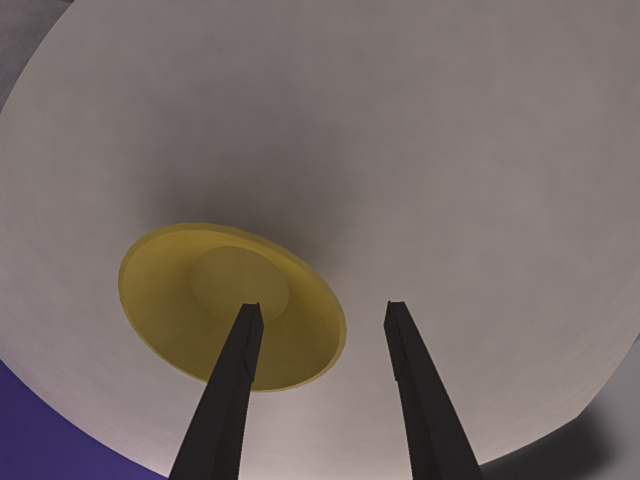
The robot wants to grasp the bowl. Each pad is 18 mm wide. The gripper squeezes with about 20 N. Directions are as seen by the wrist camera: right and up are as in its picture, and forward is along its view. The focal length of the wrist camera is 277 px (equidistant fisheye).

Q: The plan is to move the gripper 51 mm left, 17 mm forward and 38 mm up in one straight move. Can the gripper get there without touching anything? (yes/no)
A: no

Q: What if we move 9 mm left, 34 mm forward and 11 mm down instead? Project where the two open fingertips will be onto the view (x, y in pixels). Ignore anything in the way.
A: (259, 317) and (358, 317)

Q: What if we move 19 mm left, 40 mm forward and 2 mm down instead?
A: (246, 300) and (341, 301)

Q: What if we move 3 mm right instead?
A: (266, 315) and (390, 313)
